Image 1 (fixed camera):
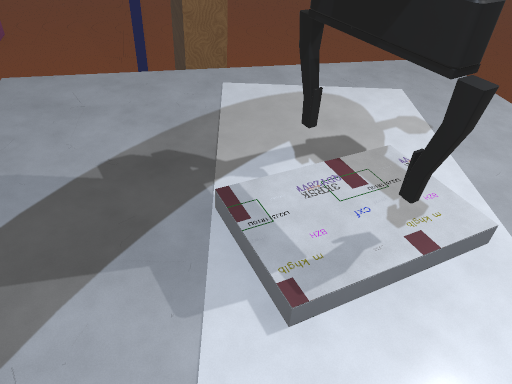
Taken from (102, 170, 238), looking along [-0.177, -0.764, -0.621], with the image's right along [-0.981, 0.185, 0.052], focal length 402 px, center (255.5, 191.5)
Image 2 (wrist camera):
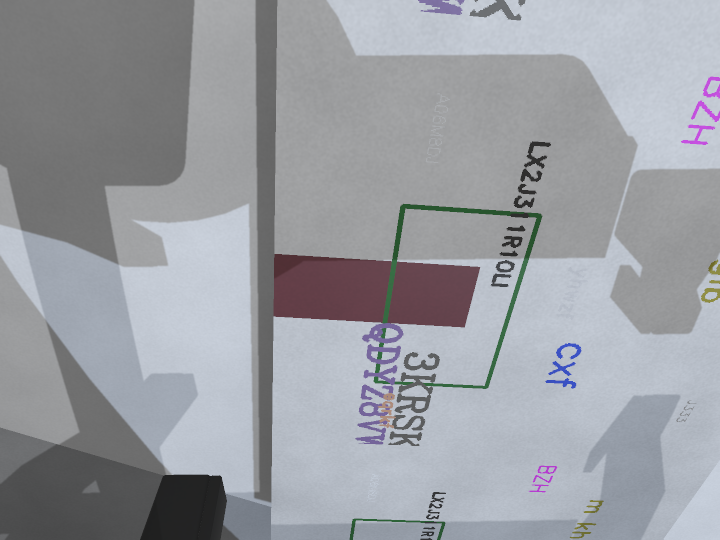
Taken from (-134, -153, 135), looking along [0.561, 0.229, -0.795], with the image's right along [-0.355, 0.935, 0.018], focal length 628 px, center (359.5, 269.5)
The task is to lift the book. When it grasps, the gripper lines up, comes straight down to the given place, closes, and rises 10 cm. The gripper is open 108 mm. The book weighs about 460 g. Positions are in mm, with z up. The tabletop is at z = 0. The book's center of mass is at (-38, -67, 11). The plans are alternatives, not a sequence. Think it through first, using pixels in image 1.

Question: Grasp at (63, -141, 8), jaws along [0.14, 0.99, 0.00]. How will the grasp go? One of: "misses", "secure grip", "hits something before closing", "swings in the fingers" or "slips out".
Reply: Open fingertips: (224, 146) and (222, 213)
Their height above the table: 8 mm
Way in: a finger hits the book at (227, 202).
Answer: hits something before closing

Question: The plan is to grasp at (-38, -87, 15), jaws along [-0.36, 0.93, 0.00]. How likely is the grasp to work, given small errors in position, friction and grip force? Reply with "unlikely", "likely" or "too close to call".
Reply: Open fingertips: (306, 167) and (387, 235)
Their height above the table: 15 mm
Way in: a finger hits the book at (387, 232).
Answer: unlikely
